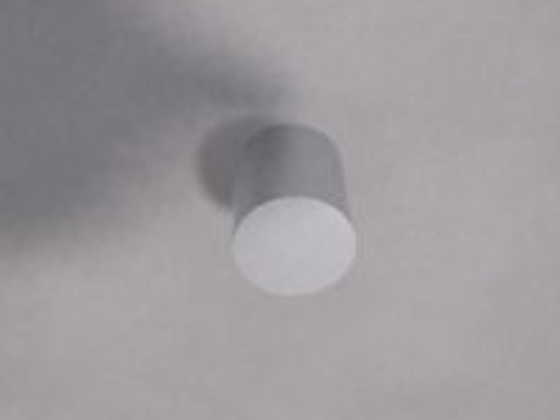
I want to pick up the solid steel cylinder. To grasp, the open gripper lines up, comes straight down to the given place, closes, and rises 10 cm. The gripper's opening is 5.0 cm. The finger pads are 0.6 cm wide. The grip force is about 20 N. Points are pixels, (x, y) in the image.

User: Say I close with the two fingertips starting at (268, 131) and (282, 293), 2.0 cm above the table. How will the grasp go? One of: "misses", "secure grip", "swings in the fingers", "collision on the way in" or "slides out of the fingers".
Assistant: secure grip
